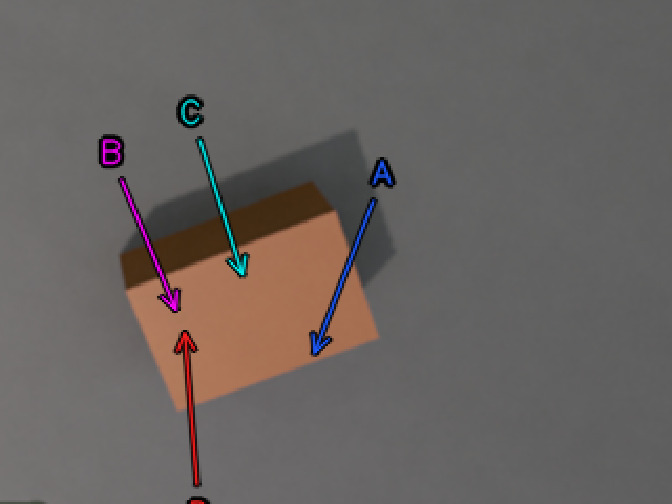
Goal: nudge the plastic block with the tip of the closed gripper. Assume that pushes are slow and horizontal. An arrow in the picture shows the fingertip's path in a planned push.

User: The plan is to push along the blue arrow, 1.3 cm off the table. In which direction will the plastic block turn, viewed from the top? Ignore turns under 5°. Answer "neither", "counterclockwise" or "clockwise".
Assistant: clockwise

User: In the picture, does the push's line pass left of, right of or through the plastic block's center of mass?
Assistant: Right of it

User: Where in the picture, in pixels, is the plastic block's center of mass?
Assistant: [245, 295]

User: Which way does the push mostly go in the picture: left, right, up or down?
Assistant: down

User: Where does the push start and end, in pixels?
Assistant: From [373, 200] to [314, 352]
